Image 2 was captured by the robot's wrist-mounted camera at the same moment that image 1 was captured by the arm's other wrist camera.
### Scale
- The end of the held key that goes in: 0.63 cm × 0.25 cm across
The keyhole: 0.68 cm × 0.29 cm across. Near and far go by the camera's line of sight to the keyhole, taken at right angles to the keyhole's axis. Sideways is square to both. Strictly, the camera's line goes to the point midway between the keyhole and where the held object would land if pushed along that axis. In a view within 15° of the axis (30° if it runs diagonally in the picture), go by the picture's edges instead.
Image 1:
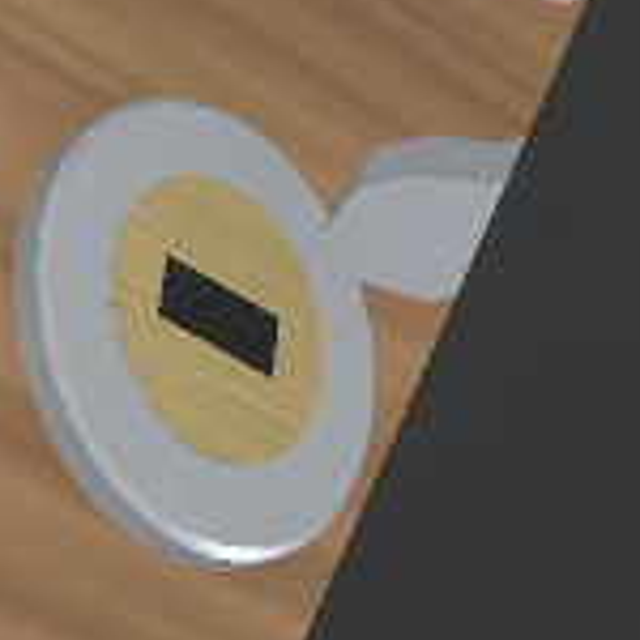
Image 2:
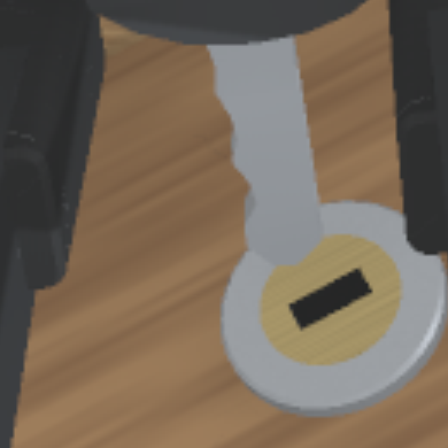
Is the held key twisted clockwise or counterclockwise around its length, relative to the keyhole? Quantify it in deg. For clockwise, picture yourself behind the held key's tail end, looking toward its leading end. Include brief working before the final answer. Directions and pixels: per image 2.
Across its leading end, its midline runs from (274, 253) to (297, 251)
Matched to the keyhole, that would run from (274, 257) to (296, 248)
So it's rolled about 20° clockwise
Answer: clockwise, 20 degrees
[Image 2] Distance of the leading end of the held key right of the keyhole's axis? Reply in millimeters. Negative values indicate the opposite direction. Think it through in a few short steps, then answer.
Leading end at (285, 252), keyhole at (330, 298)
Gap along the axis ≈ 8.5 mm
Pushed straight in, it lands at (314, 303)
Its miss has a component of 15.9 px left
Scale that way ≈ 12.02 px/mm
Offset = 15.9 / 12.02 = 1.3 mm
Answer: -1.3
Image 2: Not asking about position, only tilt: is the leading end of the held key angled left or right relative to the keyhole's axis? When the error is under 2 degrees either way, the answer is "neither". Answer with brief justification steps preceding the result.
Leading end at (285, 252)
20 mm back along its center line: (258, 94)
If it were straight, that would be at (208, 117)
The difference has a component of 54.4 px right
At about 13.66 px/mm, that's 54.4 / 13.66 = 4.0 mm
Its tail end leans asin(4.0 / 20) = 12° that way, so its leading end points left
Answer: left
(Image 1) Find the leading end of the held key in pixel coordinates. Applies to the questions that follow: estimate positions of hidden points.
(337, 237)
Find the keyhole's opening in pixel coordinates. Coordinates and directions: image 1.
(219, 316)
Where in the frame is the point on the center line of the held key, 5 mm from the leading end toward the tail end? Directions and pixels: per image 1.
(440, 210)
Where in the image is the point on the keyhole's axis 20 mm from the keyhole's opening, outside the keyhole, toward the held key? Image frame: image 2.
(260, 172)
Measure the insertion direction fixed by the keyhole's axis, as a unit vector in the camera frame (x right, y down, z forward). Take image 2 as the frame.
[0.24, 0.60, 0.77]
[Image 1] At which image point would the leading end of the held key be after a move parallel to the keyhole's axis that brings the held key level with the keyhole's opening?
(197, 297)
